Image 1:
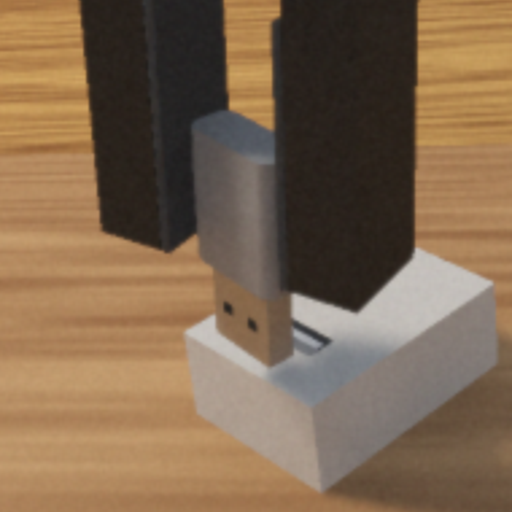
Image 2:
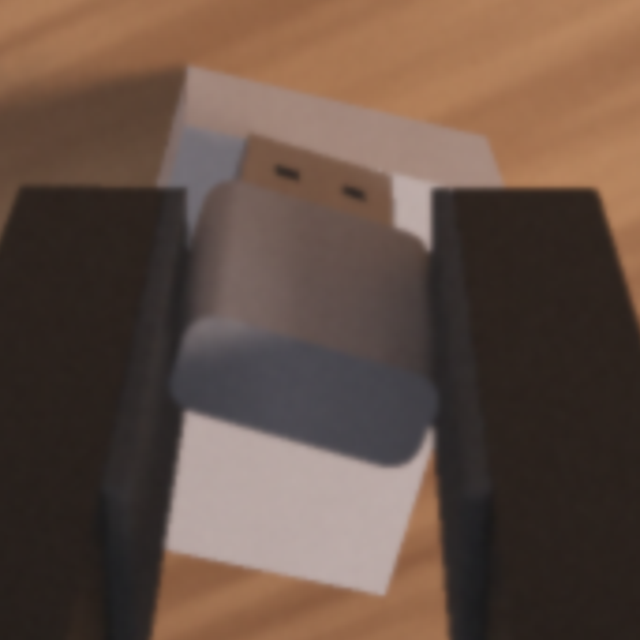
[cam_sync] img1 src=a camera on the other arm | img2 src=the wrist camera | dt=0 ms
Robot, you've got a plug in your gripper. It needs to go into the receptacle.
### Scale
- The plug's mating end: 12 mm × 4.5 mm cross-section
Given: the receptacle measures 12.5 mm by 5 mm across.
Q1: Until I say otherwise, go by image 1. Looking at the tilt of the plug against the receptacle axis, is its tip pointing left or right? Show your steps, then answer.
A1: Tip at (254, 344)
30 mm back along its center line: (246, 153)
If it were straight, that would be at (229, 155)
The difference has a component of 17.3 px right
At about 7.74 px/mm, that's 17.3 / 7.74 = 2.2 mm
Its rear end leans asin(2.2 / 30) = 4° that way, so its tip points left
Answer: left
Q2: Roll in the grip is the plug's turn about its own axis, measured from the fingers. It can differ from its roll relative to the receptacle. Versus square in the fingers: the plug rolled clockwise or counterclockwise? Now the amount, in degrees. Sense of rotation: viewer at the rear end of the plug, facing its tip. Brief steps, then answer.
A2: Across its tip, its midline runs from (241, 350) to (267, 338)
Square in the fingers, that would run from (245, 352) to (263, 336)
So it's rolled about 18° clockwise
Answer: clockwise, 18 degrees
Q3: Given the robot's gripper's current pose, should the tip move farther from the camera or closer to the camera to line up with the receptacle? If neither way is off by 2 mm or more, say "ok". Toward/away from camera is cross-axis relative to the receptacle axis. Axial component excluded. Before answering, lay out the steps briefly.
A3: Image 1: tip at (254, 344), receptacle at (292, 332)
Image 2: tip at (312, 177), receptacle at (327, 276)
Let g be the gap along the axis, d the offset away from image 1's camera, and s the offset to the right in image 1
s ≈ -5.6 mm
In image 1 it looks -0.9 mm out along the axis: 0.82 g + 0.58 d + 0.01 s = -0.9
In image 2 it looks -0.2 mm across the axis (right is positive): 0.51 d - 0.86 s = -0.2
Solving: g = 5.9 mm, d = -9.8 mm
Answer: farther
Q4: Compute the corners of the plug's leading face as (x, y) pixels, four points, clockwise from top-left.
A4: (215, 332), (240, 319), (294, 356), (269, 370)
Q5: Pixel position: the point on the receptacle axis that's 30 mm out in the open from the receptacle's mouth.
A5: (271, 154)
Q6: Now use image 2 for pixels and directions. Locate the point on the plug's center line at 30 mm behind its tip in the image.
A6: (305, 372)
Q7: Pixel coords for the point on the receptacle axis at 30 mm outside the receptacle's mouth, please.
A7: (350, 463)
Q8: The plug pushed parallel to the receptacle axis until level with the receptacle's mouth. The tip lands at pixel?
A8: (309, 150)
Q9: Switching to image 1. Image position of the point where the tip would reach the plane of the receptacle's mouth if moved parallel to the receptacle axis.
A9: (259, 378)
